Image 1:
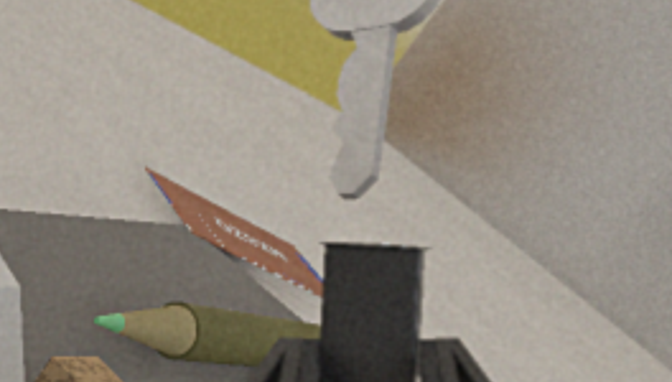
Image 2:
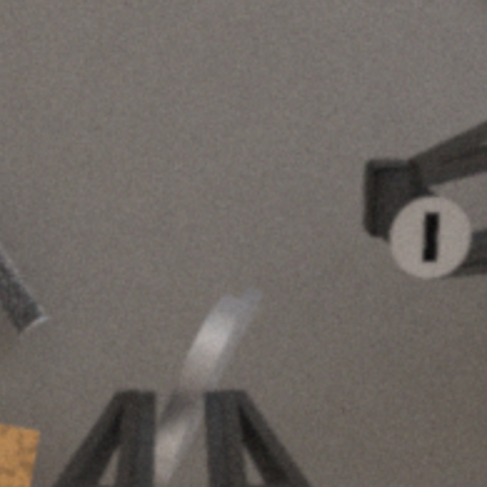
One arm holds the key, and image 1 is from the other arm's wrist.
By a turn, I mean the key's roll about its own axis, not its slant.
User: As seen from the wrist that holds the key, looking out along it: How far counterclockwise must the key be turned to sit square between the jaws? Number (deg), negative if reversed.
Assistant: 22

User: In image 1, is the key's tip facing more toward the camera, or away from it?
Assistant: Toward

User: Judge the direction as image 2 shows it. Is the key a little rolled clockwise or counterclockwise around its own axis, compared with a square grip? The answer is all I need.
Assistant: Clockwise
